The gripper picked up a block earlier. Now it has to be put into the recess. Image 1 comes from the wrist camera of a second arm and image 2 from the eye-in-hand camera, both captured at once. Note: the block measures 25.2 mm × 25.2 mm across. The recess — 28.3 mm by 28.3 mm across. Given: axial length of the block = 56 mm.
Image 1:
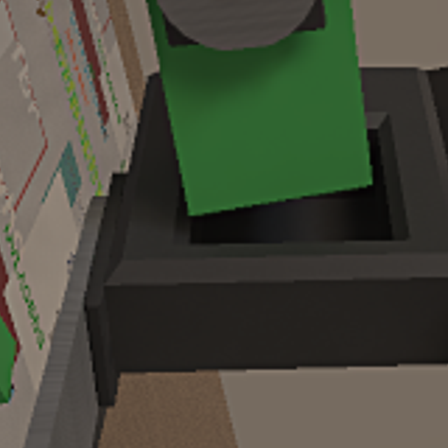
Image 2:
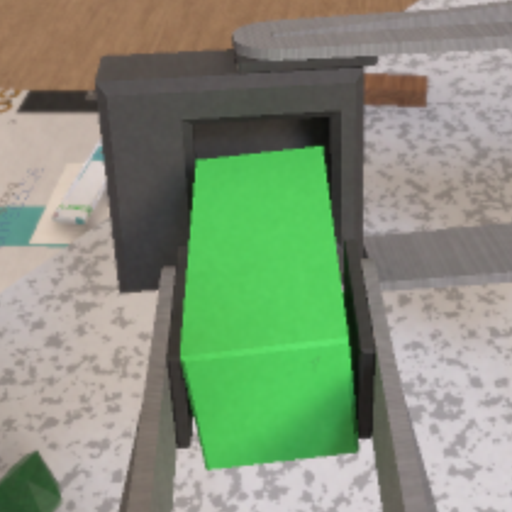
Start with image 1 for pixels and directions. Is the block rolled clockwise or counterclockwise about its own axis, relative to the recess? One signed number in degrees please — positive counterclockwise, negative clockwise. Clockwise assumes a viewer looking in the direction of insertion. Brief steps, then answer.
Across its tip, its midline runs from (193, 169) to (354, 142)
Matched to the recess, that would run from (194, 165) to (355, 146)
So it's rolled about 5° counterclockwise
Answer: +5
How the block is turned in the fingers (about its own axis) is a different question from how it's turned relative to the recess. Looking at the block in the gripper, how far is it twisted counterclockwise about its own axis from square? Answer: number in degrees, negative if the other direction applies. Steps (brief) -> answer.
Across its tip, its midline runs from (193, 169) to (354, 142)
Square in the fingers, that would run from (194, 165) to (355, 146)
So it's rolled about 5° counterclockwise
Answer: +5
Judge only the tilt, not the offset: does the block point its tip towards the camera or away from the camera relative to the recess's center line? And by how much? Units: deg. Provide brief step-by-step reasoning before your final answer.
If it were straight, the block would be seen about 55° from end-on
It's seen about 59° from end-on
Its back end leans 59 - 55 = 4° away from the camera, so its tip points towards the camera
Answer: towards, 4°
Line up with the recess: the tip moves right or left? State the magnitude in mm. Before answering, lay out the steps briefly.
Tip at (274, 156), recess at (290, 172)
Gap along the axis ≈ 3.0 mm
Pushed straight in, it lands at (275, 172)
Its miss has a component of 15.5 px left
Scale that way ≈ 6.74 px/mm
Offset = 15.5 / 6.74 = 2.3 mm
Answer: right, 2.3 mm
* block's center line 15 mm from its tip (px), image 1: (260, 66)
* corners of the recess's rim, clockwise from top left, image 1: (201, 121), (377, 118), (394, 230), (187, 235)
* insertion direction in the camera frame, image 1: [-0.01, 0.88, 0.47]
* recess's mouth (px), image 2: (265, 186)
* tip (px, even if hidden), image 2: (266, 203)
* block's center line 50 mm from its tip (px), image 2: (273, 379)
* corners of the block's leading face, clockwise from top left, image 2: (200, 160), (319, 147), (329, 242), (217, 255)
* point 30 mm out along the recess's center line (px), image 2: (277, 261)
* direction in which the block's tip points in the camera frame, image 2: [-0.07, -0.52, 0.85]
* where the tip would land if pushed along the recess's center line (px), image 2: (265, 196)
